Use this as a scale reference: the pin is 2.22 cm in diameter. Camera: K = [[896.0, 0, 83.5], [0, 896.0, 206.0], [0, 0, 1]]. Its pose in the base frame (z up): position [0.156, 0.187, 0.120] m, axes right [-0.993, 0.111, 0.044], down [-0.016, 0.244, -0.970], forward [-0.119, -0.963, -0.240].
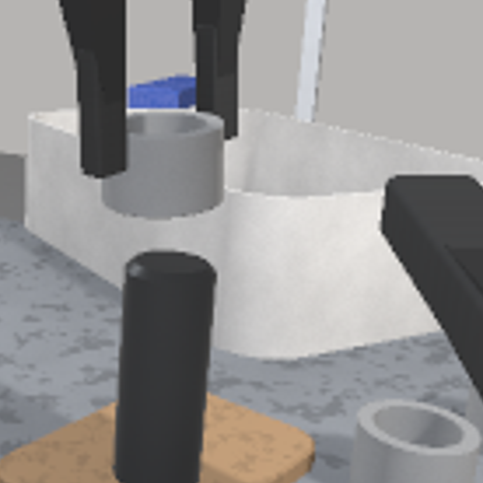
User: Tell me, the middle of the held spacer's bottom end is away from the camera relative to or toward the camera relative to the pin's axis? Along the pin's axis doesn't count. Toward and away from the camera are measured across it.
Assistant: Away
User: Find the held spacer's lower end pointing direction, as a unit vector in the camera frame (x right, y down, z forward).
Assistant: [0.05, 0.95, 0.31]
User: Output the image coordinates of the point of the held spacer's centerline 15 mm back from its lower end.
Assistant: [161, 141]
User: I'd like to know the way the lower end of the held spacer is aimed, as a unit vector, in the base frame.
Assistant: [-0.10, -0.07, -0.99]
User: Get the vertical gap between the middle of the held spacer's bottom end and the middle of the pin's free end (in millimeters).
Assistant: 11.3 mm
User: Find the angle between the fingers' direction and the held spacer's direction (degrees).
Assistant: 0 degrees
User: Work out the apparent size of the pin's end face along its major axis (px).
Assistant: 76 px
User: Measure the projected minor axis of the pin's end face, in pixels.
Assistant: 22 px
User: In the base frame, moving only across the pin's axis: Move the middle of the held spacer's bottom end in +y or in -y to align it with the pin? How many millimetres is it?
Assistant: Can't tell exactly from this view: somewhere between 10.0 mm +y and 20.0 mm +y. A closer look or another angle would help.
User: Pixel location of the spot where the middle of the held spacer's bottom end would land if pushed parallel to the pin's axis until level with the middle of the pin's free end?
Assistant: [159, 241]
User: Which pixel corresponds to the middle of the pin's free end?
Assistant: [171, 261]
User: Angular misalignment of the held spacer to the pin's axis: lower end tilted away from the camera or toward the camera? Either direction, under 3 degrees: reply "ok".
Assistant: Away
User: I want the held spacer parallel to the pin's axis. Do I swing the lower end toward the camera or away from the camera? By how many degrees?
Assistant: Toward, 5 degrees
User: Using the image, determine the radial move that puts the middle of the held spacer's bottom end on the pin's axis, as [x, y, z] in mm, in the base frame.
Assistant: [0.6, 16.9, 0.0]
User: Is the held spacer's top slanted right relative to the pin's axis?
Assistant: No
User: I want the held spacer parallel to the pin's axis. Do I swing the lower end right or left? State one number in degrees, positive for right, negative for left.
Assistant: -5
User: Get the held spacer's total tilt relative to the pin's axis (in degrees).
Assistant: 7 degrees
